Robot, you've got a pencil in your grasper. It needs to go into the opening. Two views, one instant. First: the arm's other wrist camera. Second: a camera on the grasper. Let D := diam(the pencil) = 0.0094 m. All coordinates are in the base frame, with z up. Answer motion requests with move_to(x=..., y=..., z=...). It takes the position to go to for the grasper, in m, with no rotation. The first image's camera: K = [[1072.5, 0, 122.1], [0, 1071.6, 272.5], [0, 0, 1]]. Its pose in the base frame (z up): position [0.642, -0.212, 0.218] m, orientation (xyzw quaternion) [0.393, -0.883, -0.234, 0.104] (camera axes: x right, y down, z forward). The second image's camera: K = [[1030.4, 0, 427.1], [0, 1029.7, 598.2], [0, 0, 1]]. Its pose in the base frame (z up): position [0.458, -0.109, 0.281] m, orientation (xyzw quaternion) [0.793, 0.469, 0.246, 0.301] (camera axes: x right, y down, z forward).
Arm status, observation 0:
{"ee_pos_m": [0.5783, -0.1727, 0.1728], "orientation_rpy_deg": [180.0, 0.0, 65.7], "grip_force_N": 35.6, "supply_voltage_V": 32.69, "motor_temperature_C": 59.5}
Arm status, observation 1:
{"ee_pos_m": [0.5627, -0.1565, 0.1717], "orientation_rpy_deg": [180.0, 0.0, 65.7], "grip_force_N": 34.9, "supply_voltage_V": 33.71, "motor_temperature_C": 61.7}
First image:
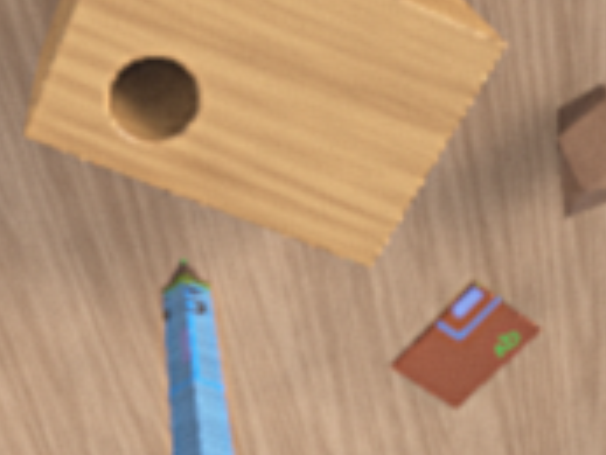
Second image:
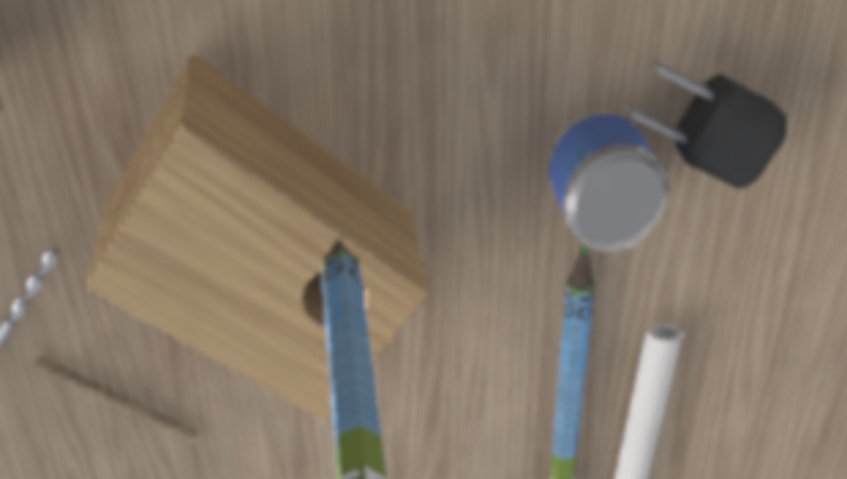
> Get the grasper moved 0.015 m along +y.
move_to(x=0.5627, y=-0.1415, z=0.1717)
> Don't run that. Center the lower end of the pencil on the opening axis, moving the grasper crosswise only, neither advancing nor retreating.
move_to(x=0.5845, y=-0.1690, z=0.1717)
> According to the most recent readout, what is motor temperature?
61.7 C
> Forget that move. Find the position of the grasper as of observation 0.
[0.5783, -0.1727, 0.1728]
